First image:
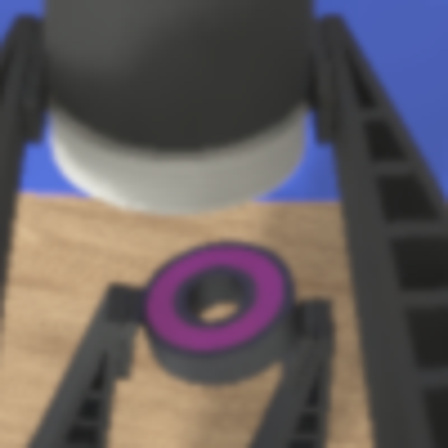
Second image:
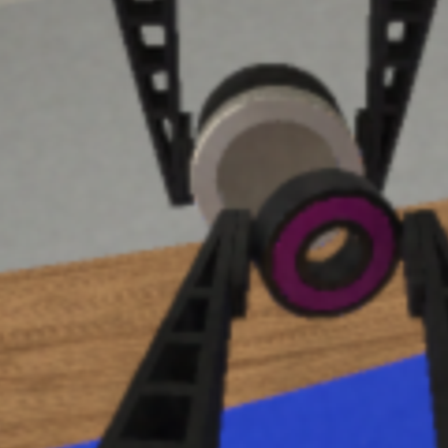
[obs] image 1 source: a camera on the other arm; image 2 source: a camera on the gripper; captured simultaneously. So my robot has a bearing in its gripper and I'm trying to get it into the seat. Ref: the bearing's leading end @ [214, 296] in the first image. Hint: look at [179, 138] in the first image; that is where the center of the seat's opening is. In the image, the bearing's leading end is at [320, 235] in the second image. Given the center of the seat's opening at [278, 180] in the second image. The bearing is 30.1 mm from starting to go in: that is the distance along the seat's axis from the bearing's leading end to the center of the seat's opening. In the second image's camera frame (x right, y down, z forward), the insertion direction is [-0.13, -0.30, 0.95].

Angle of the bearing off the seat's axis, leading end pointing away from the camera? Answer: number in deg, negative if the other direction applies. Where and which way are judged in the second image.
-6
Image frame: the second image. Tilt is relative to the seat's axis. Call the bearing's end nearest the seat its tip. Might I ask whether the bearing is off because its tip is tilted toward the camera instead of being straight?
Yes
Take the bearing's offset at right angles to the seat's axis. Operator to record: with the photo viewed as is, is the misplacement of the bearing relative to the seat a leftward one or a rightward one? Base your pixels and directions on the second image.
Rightward
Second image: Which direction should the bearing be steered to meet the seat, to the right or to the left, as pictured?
It should be steered to the left.
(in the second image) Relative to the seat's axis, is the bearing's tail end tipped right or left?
Right
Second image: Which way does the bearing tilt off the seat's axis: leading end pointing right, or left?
Left
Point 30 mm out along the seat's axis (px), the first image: [179, 292]
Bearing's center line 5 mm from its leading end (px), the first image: [221, 316]
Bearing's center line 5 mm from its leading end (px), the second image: [329, 248]
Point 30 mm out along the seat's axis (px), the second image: [288, 240]
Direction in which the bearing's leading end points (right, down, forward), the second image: [-0.34, -0.35, 0.87]
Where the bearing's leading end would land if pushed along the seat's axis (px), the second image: [305, 176]
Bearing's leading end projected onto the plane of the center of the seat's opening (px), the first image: [218, 141]
